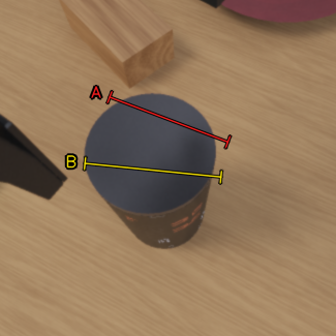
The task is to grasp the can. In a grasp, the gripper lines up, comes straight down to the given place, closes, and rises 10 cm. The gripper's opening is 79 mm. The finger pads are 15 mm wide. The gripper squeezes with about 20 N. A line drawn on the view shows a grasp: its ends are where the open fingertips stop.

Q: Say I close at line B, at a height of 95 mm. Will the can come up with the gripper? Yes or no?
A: Yes
